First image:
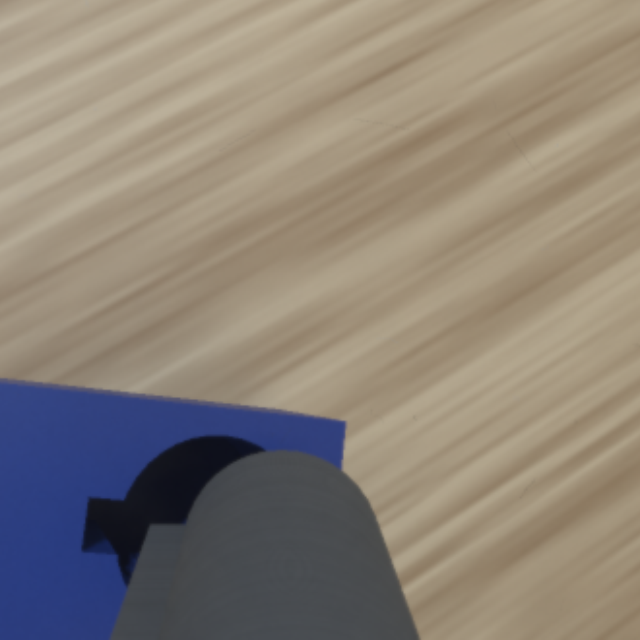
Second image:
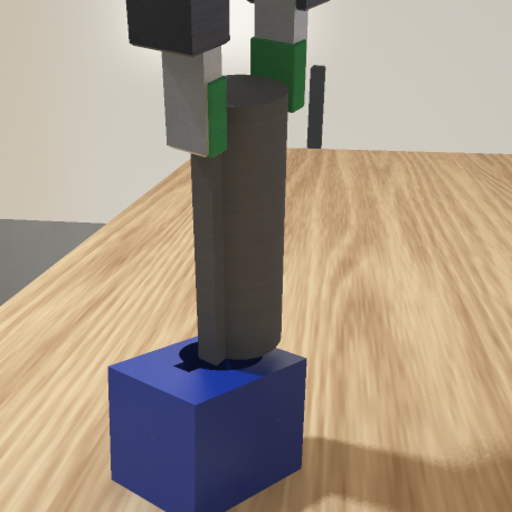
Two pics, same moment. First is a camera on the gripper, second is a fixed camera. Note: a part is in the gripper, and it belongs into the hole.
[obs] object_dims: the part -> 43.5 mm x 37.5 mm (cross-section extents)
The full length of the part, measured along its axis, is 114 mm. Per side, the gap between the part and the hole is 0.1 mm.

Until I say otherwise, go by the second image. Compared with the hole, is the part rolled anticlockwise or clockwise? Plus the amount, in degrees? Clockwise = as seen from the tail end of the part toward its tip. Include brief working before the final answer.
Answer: Across its tip, its midline runs from (207, 321) to (274, 348)
Matched to the hole, that would run from (211, 319) to (270, 351)
So it's rolled about 8° anticlockwise
So: Anticlockwise, 8 deg
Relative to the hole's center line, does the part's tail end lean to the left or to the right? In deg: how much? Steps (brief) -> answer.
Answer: Tip at (240, 334)
50 mm back along its center line: (239, 238)
If it were straight, that would be at (242, 227)
The difference has a component of 3.1 px to the left
At about 2.33 px/mm, that's 3.1 / 2.33 = 1.3 mm
Its tail end leans asin(1.3 / 50) = 1° that way, so its tip points to the right
So: Left, 1 deg
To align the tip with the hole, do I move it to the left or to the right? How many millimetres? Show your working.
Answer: Tip at (240, 334), hole at (220, 354)
Gap along the axis ≈ 6.5 mm
Pushed straight in, it lands at (239, 347)
Its miss has a component of 18.9 px to the right
Scale that way ≈ 2.2 px/mm
Offset = 18.9 / 2.2 = 8.6 mm
So: Left, 8.6 mm
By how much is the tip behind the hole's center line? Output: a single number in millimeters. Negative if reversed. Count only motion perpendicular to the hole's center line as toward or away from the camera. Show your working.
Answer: The second image: tip at (240, 334), hole at (220, 354)
The first image: tip at (282, 550), hole at (214, 535)
Let g be the gap along the axis, d the offset away from the second image's camera, and s the offset to the right in the second image
s ≈ 8.6 mm
In the second image it looks 9.1 mm out along the axis: 0.93 g + 0.37 d = 9.1
In the first image it looks -5.7 mm across the axis (down is positive): -0.97 d + 0.26 s = -5.7
Solving: g = 6.5 mm, d = 8.2 mm
So: 8.2
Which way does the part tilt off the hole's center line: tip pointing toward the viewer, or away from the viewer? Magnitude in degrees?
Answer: Away, 15 deg
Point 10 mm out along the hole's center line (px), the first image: (224, 544)
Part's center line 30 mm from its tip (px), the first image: (285, 608)
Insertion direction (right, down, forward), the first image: [-0.22, 0.16, 0.96]
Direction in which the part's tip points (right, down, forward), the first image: [0.01, 0.03, 1.00]
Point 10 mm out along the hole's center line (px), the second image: (221, 333)
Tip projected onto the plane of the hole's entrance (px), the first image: (273, 544)
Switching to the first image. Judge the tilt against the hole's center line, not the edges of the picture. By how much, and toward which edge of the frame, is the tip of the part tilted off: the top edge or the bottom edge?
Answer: 8° toward the top edge
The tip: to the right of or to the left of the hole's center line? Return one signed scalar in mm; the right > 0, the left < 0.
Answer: 11.7
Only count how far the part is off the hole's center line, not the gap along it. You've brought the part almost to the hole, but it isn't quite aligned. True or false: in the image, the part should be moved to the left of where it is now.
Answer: True
